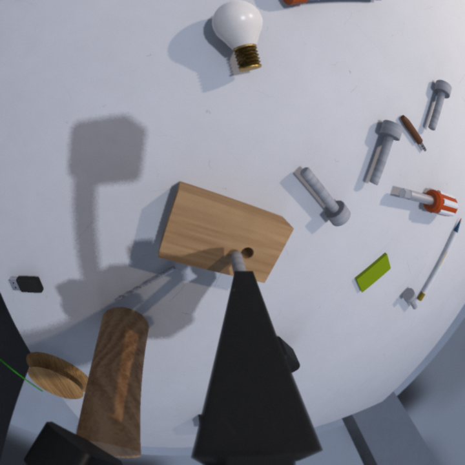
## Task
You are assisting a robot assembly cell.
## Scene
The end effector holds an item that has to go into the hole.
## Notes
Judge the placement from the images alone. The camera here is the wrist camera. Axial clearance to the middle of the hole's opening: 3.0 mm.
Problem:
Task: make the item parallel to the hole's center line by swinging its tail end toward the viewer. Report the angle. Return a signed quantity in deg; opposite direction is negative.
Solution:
+7.7
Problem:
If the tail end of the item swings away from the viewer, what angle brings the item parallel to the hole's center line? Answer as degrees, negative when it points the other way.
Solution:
-7.7
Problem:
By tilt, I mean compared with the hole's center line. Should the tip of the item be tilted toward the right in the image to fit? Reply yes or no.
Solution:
no
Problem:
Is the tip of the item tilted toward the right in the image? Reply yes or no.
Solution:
yes
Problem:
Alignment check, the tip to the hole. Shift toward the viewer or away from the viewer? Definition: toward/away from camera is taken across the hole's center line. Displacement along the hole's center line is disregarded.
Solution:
Away
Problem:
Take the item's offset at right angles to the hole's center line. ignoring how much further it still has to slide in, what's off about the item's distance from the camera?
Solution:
it's too close
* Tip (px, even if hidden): (235, 255)
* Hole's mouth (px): (247, 253)
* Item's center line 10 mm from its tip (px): (238, 265)
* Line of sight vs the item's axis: 41.4°
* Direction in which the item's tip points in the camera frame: [-0.14, -0.57, 0.81]
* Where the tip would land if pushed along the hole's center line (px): (235, 253)
